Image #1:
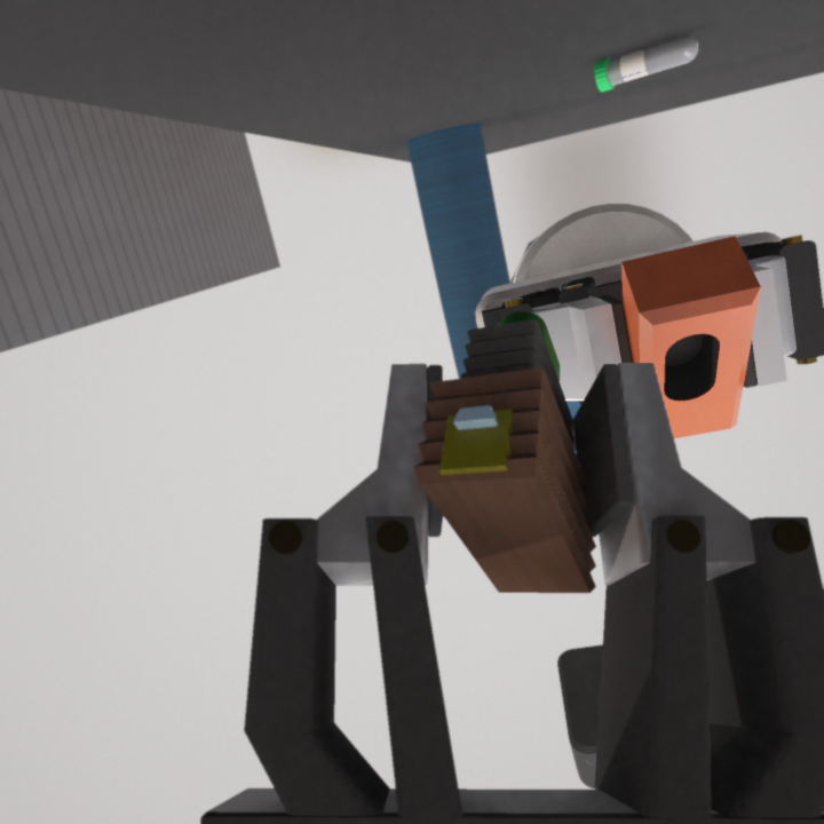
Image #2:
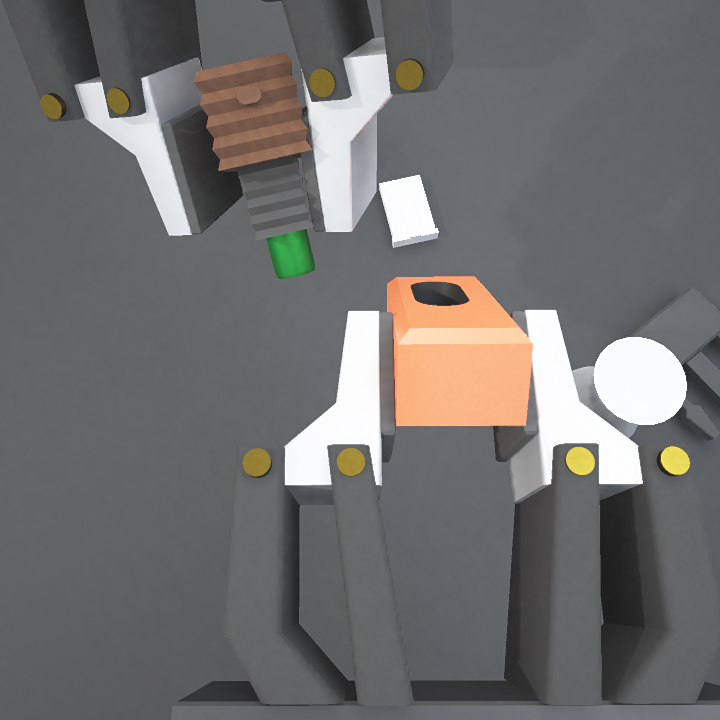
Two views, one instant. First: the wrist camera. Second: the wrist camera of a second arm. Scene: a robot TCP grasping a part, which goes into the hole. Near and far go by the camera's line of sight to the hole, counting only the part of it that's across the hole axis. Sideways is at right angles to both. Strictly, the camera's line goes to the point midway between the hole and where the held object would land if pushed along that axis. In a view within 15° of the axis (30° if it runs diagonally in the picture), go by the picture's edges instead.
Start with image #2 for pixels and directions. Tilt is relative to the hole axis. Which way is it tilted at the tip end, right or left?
right
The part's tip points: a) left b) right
b
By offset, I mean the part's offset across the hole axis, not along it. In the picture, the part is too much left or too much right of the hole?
Too much left
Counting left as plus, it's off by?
30 mm
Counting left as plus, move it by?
-30 mm
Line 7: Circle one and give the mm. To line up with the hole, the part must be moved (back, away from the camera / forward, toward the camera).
Forward, toward the camera, 18 mm
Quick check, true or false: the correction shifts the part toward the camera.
True
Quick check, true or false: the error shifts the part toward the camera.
False
